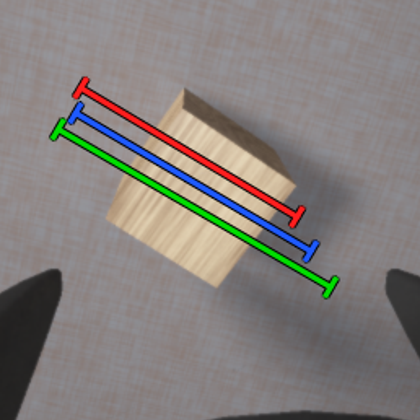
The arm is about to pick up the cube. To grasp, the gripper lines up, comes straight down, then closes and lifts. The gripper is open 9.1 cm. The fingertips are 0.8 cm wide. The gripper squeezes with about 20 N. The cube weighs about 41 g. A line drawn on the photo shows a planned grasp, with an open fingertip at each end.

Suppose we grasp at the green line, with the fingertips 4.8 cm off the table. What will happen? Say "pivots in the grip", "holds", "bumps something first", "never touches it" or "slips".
never touches it
